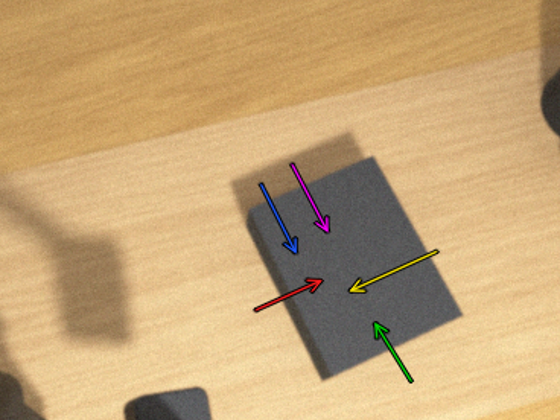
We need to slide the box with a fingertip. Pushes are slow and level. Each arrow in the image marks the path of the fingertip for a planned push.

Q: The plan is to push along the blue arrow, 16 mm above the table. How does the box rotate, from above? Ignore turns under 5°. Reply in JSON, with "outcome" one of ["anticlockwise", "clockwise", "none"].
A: {"outcome": "anticlockwise"}
